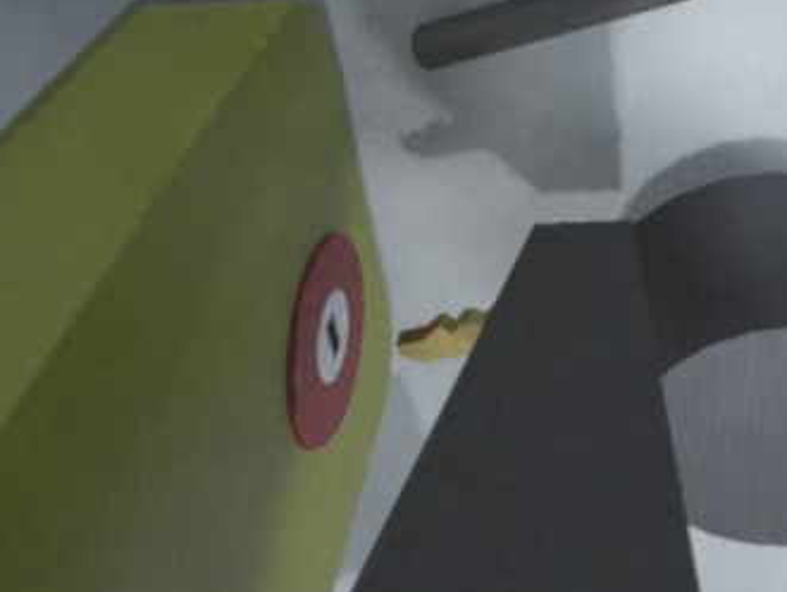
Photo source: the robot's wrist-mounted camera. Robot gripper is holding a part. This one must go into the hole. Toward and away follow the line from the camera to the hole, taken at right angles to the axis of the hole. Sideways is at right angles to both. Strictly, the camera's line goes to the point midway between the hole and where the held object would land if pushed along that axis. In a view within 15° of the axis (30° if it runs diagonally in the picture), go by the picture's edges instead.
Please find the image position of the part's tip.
(399, 343)
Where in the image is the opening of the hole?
(333, 335)
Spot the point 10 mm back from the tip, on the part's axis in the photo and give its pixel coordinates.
(464, 332)
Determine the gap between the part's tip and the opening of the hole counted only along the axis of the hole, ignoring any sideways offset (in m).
0.0096
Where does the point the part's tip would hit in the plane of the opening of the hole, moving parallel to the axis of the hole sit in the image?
(335, 345)
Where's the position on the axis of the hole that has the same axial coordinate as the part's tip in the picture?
(397, 333)
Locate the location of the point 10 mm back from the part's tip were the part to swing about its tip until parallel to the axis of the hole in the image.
(466, 341)
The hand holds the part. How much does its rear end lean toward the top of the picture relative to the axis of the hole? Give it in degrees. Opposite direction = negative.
7
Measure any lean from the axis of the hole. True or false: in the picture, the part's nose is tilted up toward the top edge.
False
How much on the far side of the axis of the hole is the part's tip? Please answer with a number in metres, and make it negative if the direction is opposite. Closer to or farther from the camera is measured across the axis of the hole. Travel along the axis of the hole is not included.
0.0016
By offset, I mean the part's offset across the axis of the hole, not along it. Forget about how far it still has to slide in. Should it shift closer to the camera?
Yes
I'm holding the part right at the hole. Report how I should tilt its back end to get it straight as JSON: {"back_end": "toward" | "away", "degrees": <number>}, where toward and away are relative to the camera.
{"back_end": "away", "degrees": 7}
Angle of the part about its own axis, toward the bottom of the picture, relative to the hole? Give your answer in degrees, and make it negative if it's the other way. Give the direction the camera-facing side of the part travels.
0
